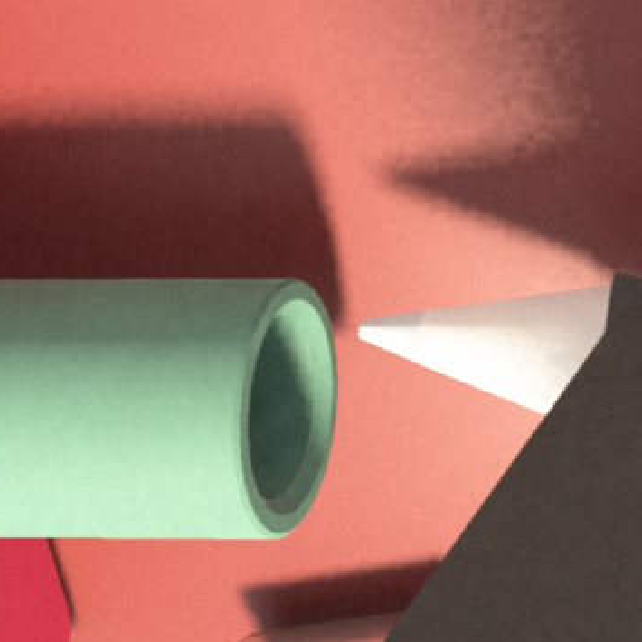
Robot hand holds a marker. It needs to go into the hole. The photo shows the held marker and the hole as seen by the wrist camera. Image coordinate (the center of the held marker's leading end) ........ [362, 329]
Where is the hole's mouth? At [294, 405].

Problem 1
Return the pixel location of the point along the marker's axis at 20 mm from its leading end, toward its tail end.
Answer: [576, 354]

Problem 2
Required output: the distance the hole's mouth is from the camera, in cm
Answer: 11.1 cm

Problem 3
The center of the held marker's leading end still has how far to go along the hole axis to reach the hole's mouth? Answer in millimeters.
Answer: 6.6 mm

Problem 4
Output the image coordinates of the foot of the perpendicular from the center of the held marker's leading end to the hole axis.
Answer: [363, 405]

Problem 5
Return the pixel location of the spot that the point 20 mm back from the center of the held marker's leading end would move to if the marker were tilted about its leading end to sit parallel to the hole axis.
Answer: [576, 328]

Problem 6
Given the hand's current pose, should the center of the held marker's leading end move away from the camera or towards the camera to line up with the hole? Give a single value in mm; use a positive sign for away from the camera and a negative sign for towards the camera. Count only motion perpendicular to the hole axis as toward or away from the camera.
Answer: +1.5

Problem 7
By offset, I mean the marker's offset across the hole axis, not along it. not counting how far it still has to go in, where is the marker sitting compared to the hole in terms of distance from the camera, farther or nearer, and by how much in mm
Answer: nearer, 1.5 mm

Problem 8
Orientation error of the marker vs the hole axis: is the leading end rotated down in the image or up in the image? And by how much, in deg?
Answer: Up, 6.8°

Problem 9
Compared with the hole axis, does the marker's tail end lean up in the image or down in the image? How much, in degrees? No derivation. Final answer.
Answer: Down, 6.8°

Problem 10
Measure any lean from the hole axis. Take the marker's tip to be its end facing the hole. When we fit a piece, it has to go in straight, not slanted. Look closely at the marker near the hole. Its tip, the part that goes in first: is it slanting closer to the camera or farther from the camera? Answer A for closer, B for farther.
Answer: A

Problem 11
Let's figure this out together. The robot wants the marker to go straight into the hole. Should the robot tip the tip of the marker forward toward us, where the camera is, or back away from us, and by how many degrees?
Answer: Back away from us, 4.5 degrees.
